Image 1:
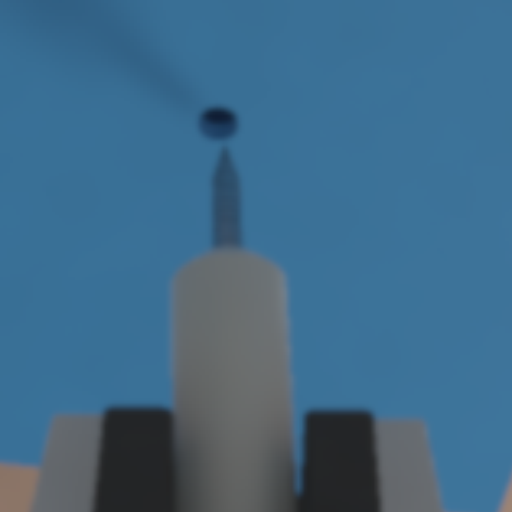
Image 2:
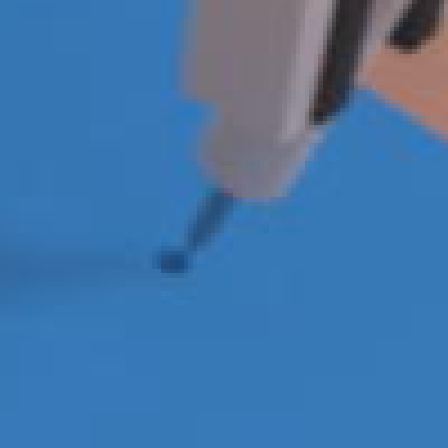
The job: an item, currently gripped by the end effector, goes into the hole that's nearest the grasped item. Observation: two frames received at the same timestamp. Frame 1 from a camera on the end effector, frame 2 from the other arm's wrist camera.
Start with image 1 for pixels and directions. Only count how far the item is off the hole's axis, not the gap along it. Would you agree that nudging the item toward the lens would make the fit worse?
No
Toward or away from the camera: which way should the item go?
Toward the camera
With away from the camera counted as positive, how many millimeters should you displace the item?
-2 mm
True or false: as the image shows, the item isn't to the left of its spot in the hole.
True
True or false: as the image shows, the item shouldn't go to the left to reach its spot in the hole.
False
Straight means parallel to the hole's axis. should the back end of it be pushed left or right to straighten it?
left
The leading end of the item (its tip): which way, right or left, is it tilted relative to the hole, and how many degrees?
Left, 3°
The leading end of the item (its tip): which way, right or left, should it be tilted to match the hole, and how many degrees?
Right, 3°
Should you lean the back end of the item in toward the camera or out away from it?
toward
